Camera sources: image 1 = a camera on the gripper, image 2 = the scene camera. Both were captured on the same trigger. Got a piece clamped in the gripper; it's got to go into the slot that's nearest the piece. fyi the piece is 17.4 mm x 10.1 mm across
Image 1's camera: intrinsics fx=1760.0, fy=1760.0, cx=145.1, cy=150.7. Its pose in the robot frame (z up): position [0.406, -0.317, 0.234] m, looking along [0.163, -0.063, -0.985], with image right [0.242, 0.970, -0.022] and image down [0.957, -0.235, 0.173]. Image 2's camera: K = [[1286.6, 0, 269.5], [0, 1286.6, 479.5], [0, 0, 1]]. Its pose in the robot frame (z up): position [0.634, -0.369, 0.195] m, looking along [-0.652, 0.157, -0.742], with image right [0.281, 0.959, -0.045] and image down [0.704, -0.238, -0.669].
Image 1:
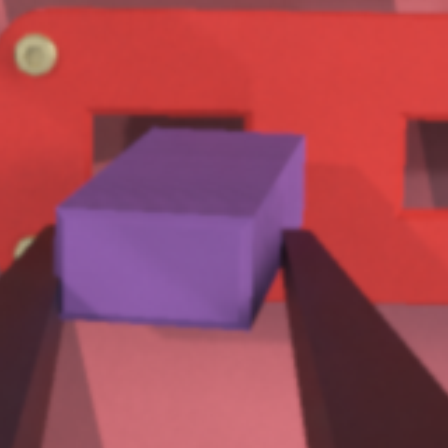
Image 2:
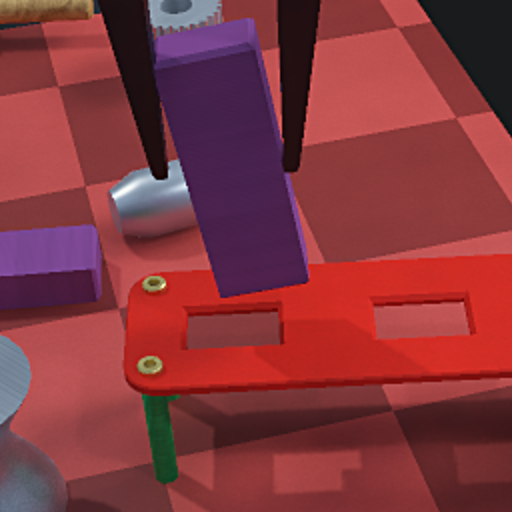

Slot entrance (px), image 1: (168, 162)
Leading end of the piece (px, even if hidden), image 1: (228, 173)
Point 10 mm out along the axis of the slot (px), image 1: (167, 177)
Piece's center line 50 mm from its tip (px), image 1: (152, 269)
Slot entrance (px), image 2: (232, 325)
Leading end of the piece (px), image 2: (265, 277)
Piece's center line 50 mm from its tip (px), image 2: (203, 44)
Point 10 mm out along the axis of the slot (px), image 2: (229, 286)
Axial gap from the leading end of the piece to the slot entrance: 1.1 cm
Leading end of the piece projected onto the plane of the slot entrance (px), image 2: (267, 320)
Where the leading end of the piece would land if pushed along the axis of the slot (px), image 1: (226, 156)

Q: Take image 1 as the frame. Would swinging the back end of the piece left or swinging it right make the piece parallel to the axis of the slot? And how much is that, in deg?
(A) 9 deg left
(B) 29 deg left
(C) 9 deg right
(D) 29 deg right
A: C

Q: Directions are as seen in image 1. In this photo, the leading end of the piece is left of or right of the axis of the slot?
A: Right

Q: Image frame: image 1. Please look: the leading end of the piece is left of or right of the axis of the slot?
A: Right

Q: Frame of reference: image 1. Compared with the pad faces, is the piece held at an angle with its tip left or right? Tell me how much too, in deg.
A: Right, 9 deg

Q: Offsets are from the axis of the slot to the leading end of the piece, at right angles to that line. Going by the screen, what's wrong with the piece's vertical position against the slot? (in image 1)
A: It's high

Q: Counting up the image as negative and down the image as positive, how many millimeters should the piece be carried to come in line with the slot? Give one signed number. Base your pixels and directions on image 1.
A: +1 mm

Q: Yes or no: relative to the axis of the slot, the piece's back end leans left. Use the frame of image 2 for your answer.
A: Yes

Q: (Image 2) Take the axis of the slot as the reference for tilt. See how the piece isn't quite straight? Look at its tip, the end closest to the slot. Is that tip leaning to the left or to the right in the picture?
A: Right
